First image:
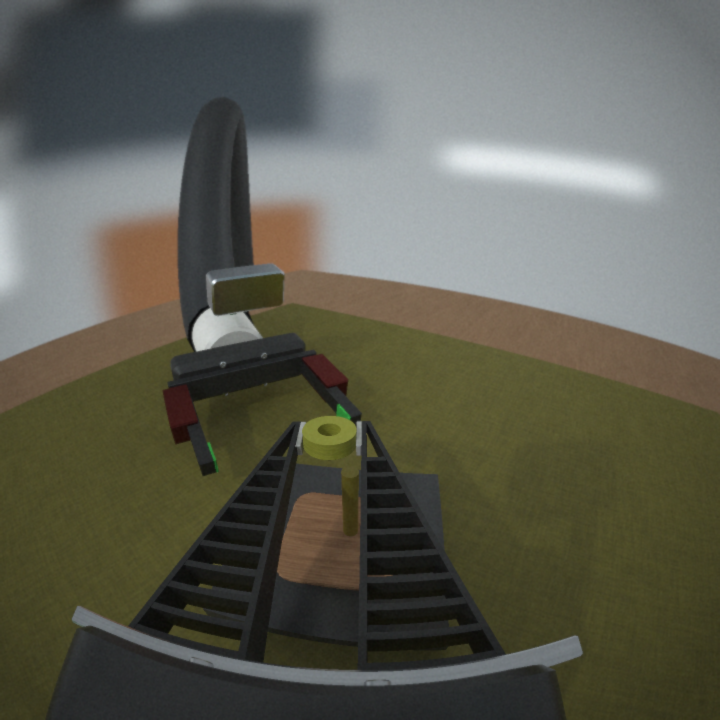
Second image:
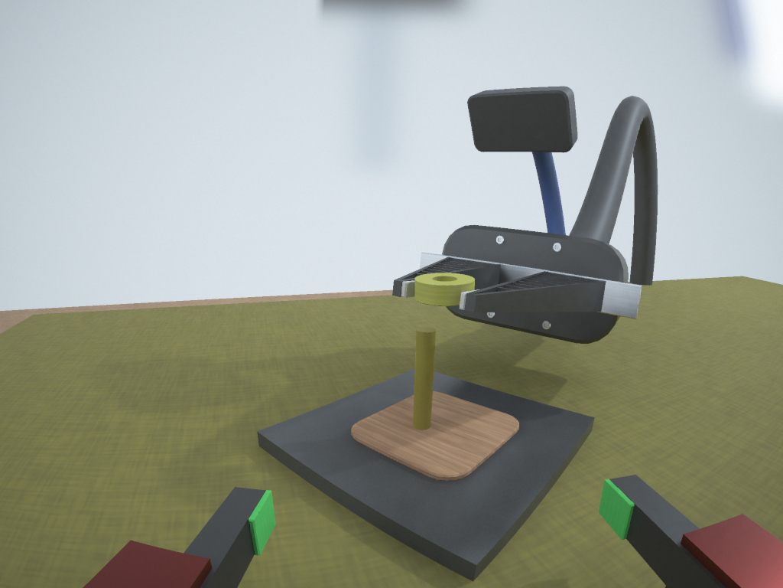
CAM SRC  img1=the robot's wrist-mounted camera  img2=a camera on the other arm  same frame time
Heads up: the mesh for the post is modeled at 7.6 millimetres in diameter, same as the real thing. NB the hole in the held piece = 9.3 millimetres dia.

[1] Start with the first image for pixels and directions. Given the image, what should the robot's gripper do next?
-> Swing the held piece's upper end 3 deg toward the camera, pivoting on its leading end. Move the held piece 8.0 mm right and 2.1 mm toward the camera. Then push it straight on.
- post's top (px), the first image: (350, 471)
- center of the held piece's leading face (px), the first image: (329, 444)
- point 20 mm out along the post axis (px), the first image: (349, 434)
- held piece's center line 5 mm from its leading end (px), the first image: (329, 434)
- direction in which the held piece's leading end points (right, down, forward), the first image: [-0.01, 0.93, 0.36]
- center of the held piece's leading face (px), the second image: (444, 298)
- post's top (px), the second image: (426, 329)
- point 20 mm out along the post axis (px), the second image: (427, 277)
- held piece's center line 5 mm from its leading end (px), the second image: (444, 285)
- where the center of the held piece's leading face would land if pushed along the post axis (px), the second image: (442, 334)
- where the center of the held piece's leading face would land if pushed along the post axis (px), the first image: (331, 469)

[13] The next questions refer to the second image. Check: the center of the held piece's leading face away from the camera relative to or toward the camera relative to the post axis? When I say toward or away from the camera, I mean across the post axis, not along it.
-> toward
